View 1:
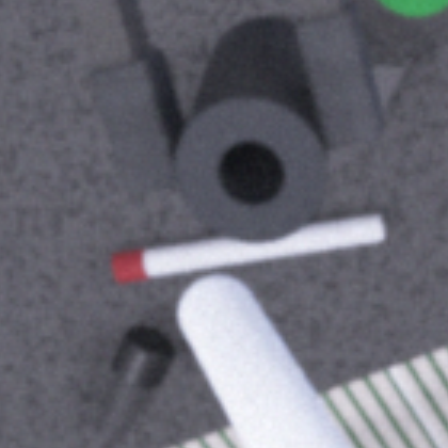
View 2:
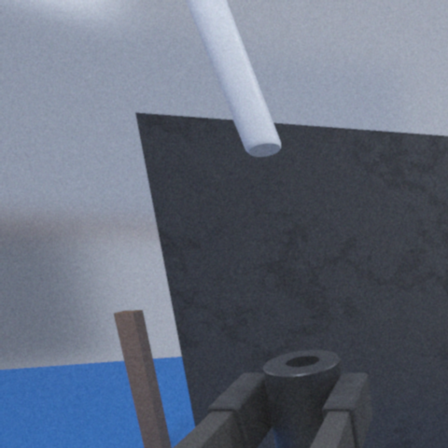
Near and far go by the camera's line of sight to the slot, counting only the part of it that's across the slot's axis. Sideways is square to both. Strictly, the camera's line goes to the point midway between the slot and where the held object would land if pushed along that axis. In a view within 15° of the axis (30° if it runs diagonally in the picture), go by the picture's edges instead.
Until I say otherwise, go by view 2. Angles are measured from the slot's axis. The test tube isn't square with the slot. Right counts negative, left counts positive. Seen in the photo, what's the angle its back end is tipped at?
14°
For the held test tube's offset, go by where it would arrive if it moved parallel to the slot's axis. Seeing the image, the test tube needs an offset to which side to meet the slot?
The right
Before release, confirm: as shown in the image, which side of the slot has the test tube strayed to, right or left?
Left
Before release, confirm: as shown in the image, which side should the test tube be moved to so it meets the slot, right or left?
Right
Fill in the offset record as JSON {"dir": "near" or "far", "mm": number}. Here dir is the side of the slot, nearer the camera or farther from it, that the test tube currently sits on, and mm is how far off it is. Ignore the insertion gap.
{"dir": "near", "mm": 3.1}
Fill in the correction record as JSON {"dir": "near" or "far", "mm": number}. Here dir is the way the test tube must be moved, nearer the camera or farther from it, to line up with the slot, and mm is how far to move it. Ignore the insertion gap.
{"dir": "far", "mm": 3.1}
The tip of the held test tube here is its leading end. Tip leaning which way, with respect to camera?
Toward the camera.
